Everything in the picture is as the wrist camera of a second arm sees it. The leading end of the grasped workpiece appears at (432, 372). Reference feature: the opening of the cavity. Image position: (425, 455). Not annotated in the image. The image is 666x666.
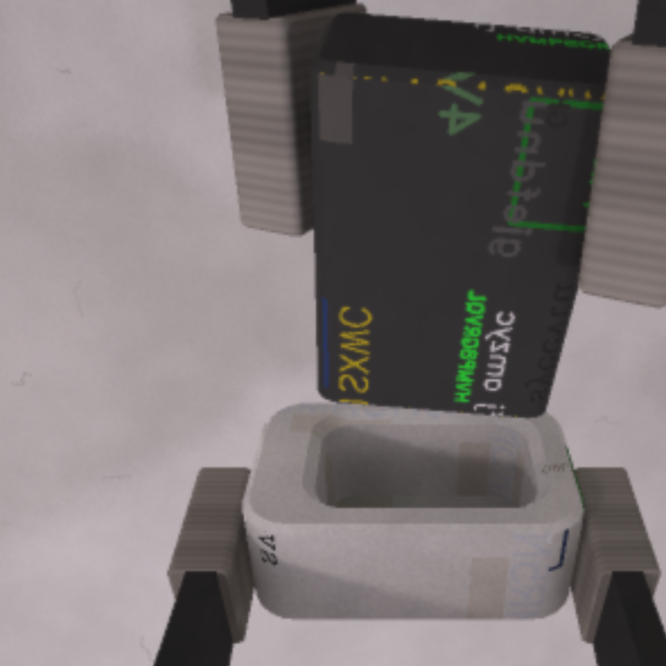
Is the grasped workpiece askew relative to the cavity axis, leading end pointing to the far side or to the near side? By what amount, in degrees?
far side, 9.1°

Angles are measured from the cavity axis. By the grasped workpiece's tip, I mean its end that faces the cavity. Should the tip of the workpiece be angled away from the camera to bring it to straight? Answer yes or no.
no

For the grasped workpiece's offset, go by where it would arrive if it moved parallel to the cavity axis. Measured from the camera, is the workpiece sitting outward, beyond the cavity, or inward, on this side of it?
Inward

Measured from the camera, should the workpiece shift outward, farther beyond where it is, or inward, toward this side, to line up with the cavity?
Outward

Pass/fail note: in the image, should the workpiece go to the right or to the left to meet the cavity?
To the left

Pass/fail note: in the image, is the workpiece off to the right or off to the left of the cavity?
Off to the right

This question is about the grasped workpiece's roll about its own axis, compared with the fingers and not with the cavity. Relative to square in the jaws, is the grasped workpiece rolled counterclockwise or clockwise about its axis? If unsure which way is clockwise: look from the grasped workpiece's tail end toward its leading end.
counterclockwise
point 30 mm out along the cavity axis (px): (429, 300)
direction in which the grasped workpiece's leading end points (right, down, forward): [-0.06, 0.71, 0.70]
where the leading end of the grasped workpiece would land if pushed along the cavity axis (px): (429, 502)
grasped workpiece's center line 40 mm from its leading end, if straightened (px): (440, 72)
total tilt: 9.9°
